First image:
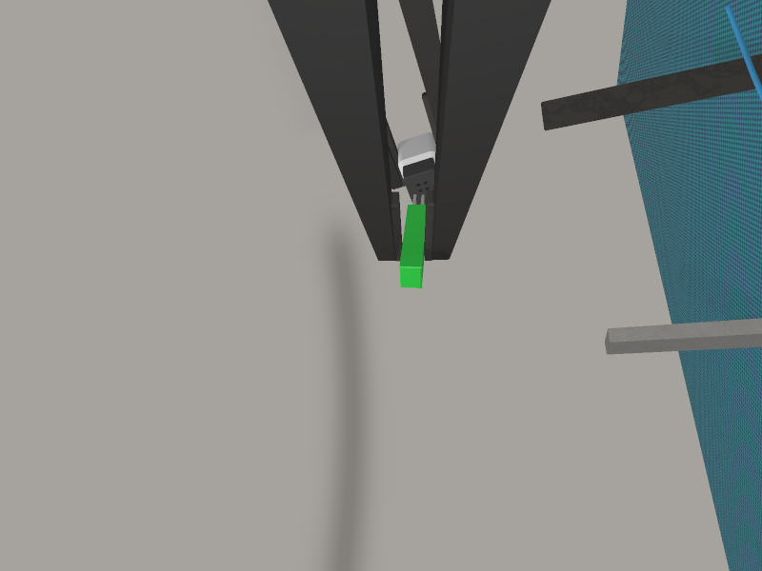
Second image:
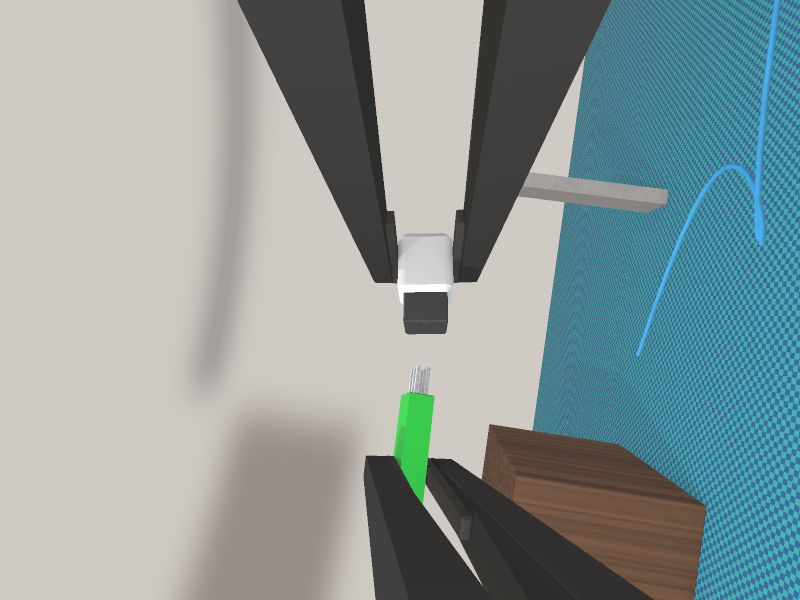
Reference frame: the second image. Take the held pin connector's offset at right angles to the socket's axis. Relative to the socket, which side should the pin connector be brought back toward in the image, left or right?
Right
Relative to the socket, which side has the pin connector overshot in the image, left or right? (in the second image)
Left
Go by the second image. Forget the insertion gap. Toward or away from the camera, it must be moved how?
Away from the camera
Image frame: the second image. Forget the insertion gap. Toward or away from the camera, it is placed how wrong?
Too much toward the camera
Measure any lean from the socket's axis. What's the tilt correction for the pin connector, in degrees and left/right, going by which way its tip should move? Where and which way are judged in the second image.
7° left
